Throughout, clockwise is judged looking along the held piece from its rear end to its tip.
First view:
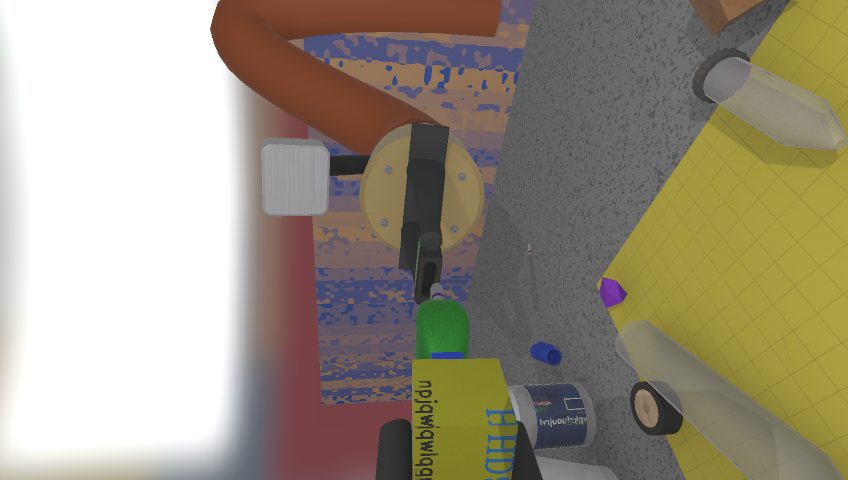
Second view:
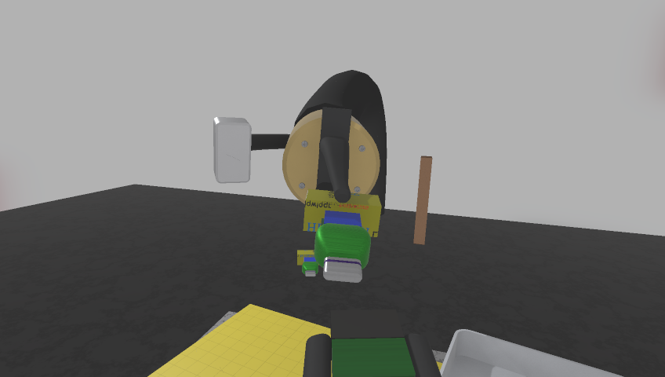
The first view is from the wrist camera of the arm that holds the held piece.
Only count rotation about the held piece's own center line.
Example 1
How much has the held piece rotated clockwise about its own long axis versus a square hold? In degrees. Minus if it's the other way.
0
